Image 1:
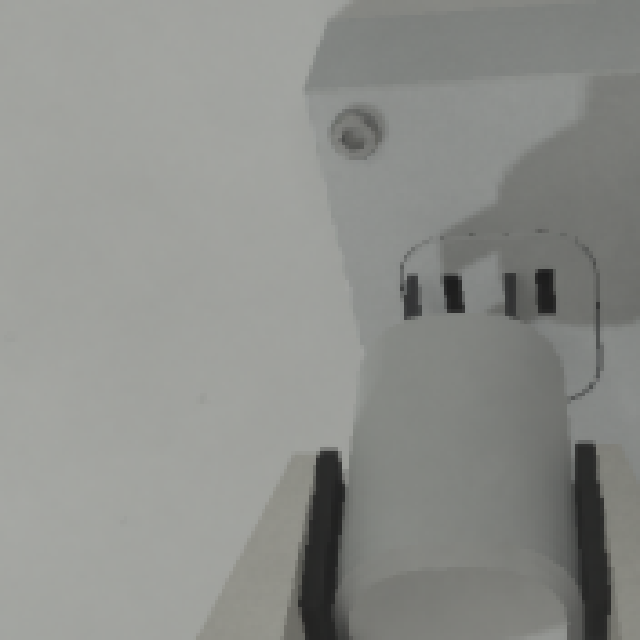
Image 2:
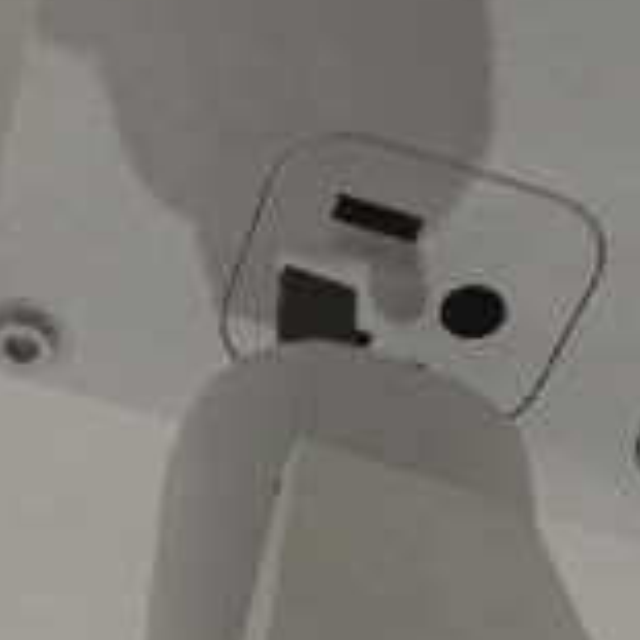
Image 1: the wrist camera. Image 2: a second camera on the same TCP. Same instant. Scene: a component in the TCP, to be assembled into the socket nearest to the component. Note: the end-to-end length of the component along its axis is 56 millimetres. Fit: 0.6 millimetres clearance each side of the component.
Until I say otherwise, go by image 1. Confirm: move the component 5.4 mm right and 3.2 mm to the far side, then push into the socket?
Not yet. Swing the component's rear end 3.6 deg left, pivoting on its tip. Twist it 4.0 deg counterclockwise, as seen from its rear end. Then make that move, and slide it straight in.
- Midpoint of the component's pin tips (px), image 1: (464, 324)
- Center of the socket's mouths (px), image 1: (503, 324)
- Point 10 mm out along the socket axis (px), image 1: (499, 370)
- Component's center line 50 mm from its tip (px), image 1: (460, 604)
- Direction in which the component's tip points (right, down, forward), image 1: [-0.02, -0.72, 0.70]
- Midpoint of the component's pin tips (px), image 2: (345, 359)
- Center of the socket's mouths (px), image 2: (409, 294)
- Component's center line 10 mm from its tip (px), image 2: (345, 431)
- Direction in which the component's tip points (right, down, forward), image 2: [-0.02, -0.72, 0.70]
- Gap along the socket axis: 4.9 mm
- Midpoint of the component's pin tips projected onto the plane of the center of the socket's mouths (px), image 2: (346, 322)
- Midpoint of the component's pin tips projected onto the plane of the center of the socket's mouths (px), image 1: (466, 302)

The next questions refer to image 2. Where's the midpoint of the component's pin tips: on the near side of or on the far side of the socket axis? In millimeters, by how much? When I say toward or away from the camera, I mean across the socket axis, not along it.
Far side, 3.1 mm

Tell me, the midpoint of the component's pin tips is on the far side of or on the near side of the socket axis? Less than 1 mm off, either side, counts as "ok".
Far side
